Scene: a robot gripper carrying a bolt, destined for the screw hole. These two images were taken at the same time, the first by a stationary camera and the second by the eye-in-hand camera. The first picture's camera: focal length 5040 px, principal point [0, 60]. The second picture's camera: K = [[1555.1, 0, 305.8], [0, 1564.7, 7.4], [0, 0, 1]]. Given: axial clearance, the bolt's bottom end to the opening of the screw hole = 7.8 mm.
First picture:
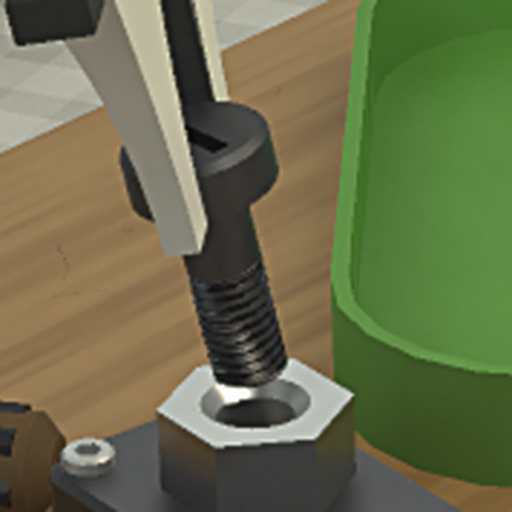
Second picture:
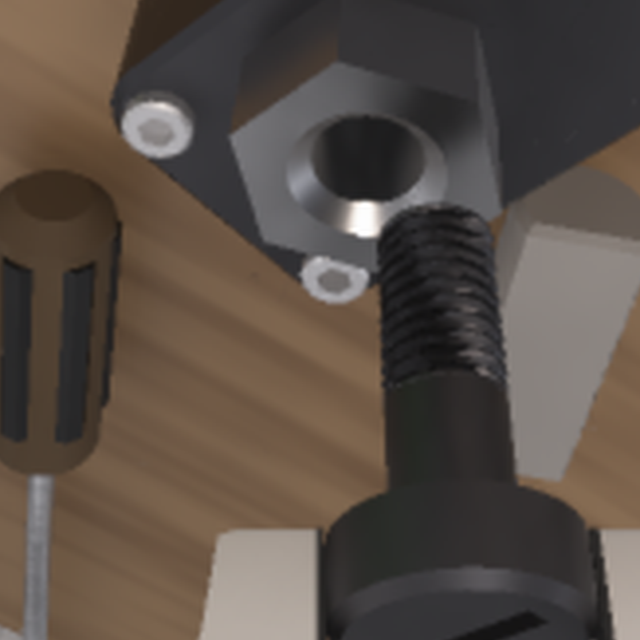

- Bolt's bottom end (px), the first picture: [251, 370]
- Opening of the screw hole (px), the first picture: [255, 402]
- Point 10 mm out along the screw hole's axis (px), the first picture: [252, 332]
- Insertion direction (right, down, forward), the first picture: [0.06, 0.91, 0.40]
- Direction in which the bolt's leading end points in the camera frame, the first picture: [0.24, 0.87, 0.43]
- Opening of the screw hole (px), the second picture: [366, 175]
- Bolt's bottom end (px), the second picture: [434, 236]
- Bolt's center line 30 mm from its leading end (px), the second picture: [459, 583]
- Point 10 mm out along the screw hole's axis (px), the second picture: [361, 255]
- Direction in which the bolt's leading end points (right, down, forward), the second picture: [0.00, -0.71, 0.71]
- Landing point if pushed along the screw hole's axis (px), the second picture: [434, 175]
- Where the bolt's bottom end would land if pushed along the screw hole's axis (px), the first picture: [253, 424]
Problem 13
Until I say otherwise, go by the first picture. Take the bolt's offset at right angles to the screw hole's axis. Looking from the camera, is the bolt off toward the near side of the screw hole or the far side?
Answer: Near side
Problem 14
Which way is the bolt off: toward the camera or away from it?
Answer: Toward the camera, 6 mm.
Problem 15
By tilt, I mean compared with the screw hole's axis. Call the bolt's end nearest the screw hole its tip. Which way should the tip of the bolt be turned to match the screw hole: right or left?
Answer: Left
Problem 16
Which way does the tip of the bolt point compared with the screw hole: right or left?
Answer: Right
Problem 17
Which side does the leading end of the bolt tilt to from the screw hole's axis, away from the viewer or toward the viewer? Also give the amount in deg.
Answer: Away, 3°
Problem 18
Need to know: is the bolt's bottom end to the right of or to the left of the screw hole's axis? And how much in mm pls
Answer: 0 mm
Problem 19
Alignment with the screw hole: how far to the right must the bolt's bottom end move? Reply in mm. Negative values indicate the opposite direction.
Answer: 0
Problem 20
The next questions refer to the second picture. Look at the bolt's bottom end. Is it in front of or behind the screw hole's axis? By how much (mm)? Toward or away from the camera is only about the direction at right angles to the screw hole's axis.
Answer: 0 mm
